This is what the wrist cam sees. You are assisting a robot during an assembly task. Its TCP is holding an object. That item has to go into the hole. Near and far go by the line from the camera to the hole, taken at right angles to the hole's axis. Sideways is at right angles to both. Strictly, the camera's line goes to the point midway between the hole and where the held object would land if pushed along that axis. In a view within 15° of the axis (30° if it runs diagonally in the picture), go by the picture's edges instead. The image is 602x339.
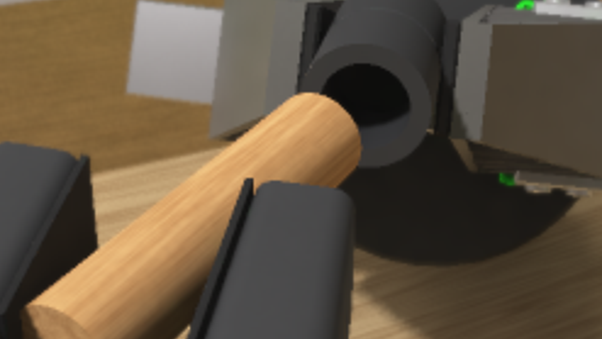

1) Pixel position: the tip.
[318, 137]
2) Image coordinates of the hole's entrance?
[364, 106]
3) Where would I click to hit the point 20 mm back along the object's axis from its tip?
[212, 229]
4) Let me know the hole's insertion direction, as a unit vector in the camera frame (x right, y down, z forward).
[0.04, -0.23, 0.97]
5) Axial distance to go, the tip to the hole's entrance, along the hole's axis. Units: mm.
9.3 mm
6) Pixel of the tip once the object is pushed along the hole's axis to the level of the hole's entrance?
[333, 102]
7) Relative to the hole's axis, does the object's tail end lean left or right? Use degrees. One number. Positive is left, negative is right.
16
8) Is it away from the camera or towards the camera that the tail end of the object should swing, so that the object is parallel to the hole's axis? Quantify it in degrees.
10° towards
